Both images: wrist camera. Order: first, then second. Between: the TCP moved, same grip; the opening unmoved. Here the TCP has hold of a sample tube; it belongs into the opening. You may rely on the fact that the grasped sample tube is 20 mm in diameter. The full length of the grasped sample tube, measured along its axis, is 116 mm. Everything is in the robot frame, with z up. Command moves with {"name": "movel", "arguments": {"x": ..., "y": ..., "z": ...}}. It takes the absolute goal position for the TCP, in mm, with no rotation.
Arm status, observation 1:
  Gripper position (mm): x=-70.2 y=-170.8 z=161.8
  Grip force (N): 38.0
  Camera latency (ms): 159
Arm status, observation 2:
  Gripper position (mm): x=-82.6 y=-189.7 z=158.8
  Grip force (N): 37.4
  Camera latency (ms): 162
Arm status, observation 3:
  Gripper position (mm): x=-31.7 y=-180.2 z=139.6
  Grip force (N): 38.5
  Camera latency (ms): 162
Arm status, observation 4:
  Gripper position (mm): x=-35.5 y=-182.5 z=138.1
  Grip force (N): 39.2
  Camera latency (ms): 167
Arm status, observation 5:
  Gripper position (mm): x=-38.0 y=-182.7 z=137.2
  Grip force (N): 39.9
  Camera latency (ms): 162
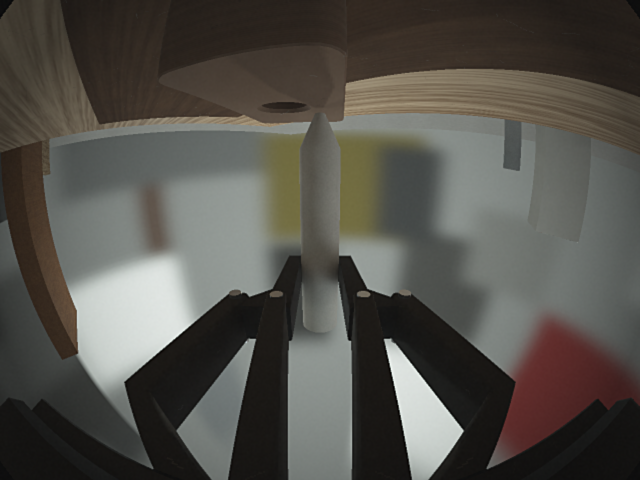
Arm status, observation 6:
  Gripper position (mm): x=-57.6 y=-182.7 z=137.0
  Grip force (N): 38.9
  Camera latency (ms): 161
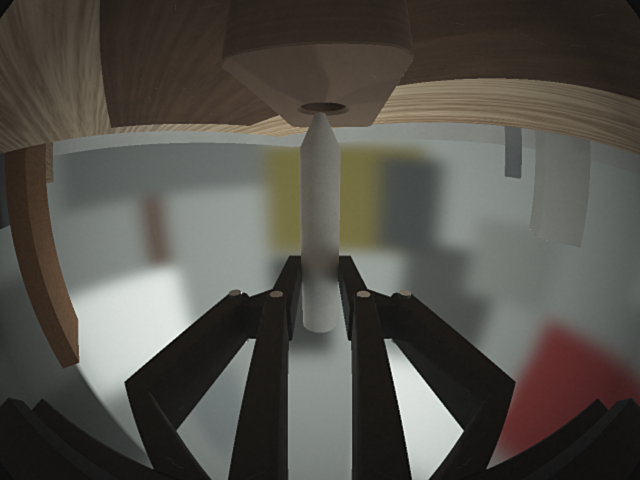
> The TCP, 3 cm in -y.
{"name": "movel", "arguments": {"x": -57.6, "y": -212.7, "z": 137.0}}
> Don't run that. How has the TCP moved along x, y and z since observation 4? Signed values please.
x=-22.1 y=-0.2 z=-1.1
